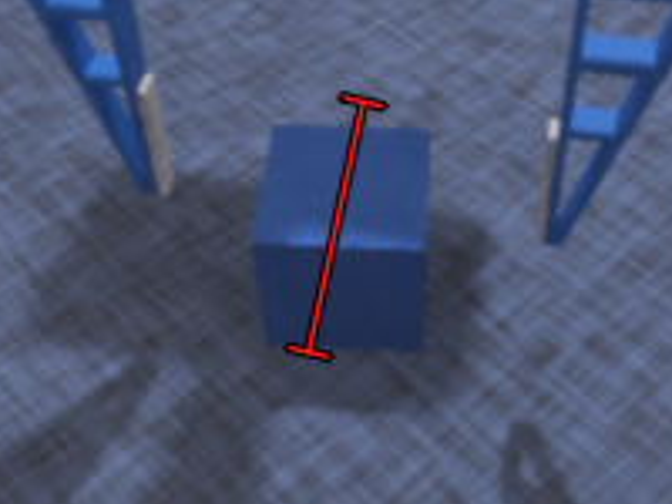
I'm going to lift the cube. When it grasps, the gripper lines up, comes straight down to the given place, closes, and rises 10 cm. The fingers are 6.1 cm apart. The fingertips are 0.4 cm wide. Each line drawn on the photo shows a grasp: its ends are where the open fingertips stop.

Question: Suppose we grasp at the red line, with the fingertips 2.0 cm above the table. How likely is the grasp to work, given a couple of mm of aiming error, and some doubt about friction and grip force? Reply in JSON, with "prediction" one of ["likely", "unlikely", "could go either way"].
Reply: {"prediction": "likely"}
